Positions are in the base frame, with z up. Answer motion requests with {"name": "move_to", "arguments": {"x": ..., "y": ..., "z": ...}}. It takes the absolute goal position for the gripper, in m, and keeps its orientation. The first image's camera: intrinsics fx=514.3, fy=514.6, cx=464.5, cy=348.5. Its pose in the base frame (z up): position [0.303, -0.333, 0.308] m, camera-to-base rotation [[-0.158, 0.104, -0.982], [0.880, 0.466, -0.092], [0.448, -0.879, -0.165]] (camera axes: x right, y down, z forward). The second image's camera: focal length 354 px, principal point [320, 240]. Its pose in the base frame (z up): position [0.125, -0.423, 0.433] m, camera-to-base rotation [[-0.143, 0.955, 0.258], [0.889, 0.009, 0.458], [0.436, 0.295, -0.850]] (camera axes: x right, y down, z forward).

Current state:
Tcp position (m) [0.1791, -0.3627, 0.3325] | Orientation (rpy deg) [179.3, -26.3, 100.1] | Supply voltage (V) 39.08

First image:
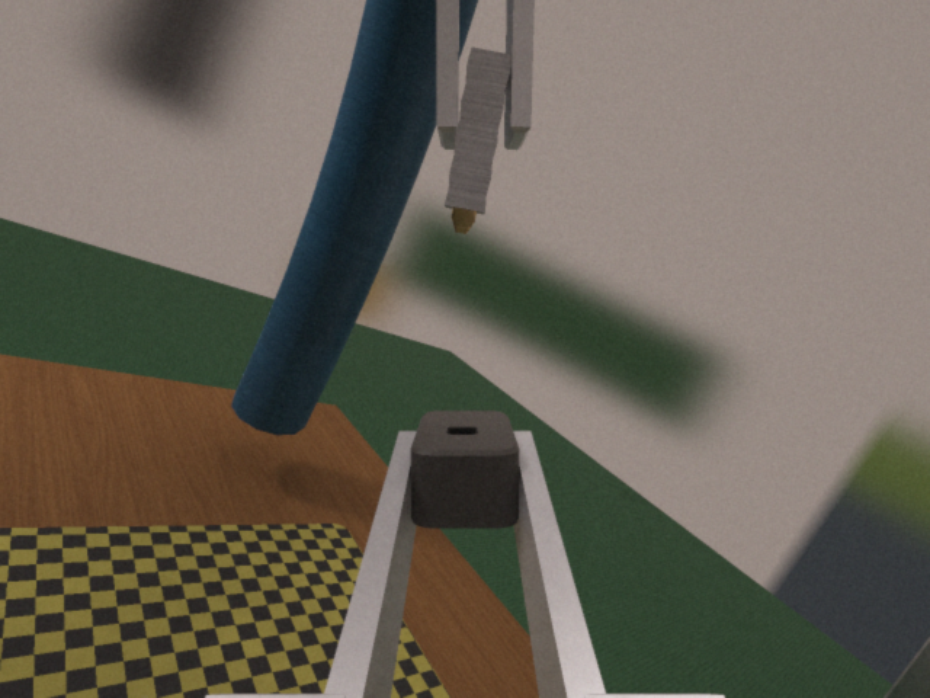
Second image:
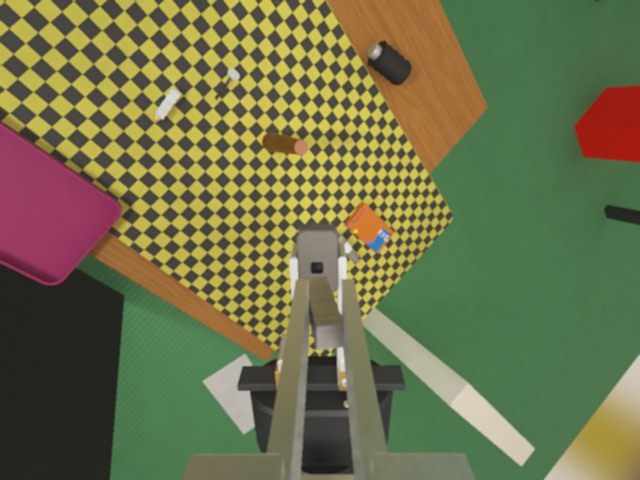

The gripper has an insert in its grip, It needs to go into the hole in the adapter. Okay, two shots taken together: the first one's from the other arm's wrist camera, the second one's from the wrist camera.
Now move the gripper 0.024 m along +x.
{"name": "move_to", "arguments": {"x": 0.2031, "y": -0.3627, "z": 0.3325}}
